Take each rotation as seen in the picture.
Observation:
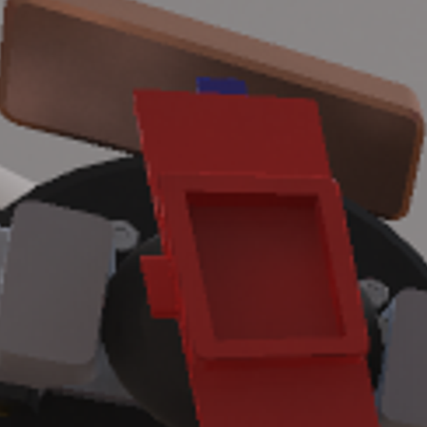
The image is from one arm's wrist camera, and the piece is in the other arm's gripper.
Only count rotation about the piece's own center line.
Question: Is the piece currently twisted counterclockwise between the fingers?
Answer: Yes
